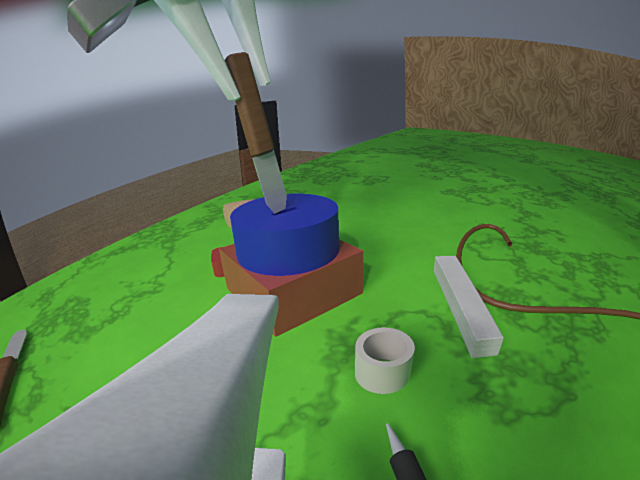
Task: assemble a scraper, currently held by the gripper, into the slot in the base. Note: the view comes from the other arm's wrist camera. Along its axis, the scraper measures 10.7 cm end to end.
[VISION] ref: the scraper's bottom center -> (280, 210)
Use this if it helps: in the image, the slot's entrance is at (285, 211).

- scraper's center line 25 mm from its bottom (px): (269, 175)
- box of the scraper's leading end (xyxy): [274, 208, 285, 213]
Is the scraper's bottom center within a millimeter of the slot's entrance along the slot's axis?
yes
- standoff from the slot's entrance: 0.7 mm
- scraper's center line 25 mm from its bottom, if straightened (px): (276, 174)
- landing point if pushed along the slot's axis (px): (280, 211)
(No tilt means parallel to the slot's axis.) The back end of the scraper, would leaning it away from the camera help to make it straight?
No
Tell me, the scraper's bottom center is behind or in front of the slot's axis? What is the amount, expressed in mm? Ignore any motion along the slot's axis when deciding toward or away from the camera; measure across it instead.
0.4 mm in front
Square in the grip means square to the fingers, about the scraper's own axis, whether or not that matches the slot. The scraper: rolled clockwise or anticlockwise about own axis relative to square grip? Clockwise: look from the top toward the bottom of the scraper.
anticlockwise
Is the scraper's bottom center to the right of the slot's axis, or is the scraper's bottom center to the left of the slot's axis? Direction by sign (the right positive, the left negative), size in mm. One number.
-3.4
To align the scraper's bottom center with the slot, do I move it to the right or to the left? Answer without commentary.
right
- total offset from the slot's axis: 3.4 mm
